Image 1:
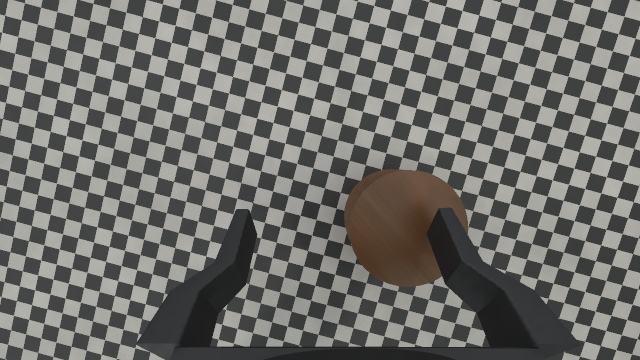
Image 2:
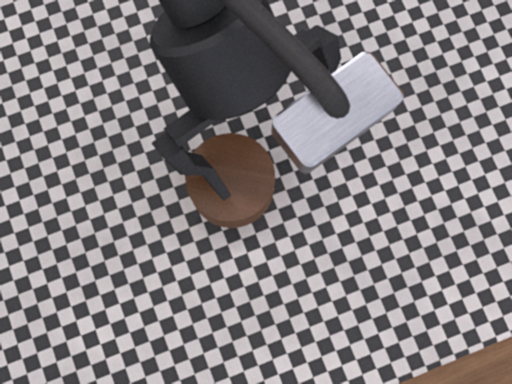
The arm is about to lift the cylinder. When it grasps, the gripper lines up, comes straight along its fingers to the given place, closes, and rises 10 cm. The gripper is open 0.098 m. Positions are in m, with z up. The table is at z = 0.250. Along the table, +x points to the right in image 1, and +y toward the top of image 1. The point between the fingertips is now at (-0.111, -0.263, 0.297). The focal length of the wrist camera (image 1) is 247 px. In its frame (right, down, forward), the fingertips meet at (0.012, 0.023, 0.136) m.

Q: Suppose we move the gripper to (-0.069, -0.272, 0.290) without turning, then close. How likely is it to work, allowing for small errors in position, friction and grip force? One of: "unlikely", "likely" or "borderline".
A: borderline
